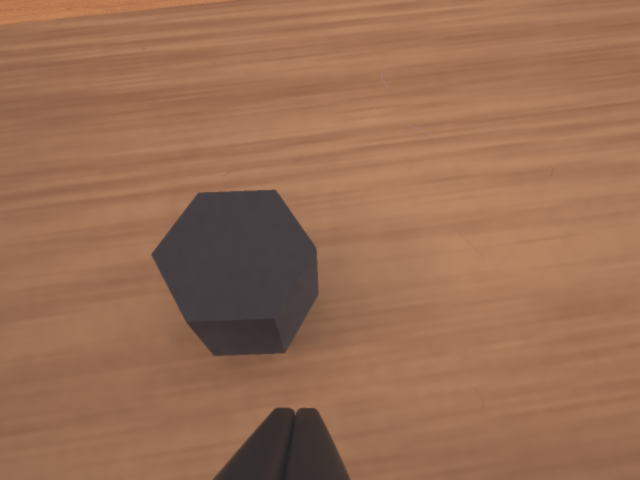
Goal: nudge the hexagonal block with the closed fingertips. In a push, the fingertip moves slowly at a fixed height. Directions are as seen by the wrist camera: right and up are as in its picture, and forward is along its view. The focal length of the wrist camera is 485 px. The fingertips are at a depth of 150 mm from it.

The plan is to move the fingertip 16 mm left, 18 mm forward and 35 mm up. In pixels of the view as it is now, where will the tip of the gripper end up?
[251, 300]

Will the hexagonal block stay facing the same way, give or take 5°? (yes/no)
yes

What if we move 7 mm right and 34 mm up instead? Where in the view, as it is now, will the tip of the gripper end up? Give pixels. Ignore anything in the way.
[319, 309]
